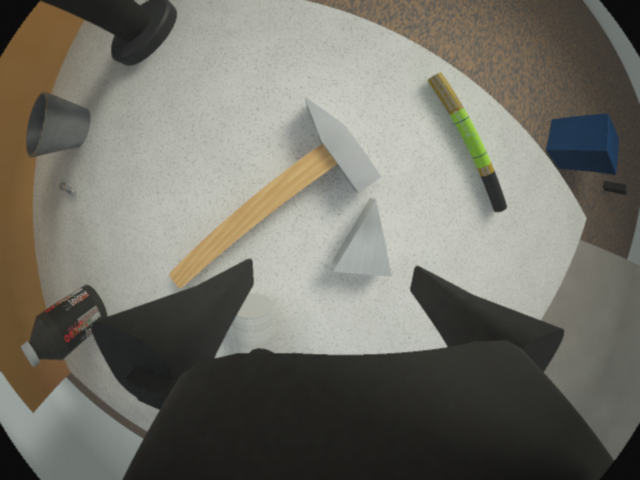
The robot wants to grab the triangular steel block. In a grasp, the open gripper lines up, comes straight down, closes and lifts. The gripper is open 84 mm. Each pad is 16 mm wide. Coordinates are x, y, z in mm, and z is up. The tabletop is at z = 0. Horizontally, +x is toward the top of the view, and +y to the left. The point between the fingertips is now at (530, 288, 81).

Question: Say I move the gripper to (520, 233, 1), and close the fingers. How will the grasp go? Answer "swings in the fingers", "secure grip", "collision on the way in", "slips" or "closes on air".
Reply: collision on the way in

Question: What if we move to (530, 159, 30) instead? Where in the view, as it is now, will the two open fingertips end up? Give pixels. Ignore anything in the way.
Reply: (439, 243) and (508, 247)

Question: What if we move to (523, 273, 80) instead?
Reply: (282, 283) and (432, 286)

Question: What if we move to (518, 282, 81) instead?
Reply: (265, 293) and (417, 297)

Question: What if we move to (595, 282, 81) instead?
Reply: (258, 139) and (431, 153)

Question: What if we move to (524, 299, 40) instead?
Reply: (254, 256) and (374, 262)

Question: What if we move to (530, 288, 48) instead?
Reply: (267, 252) and (394, 257)

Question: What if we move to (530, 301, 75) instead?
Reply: (233, 267) and (385, 275)

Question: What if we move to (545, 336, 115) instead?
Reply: (133, 265) and (323, 283)
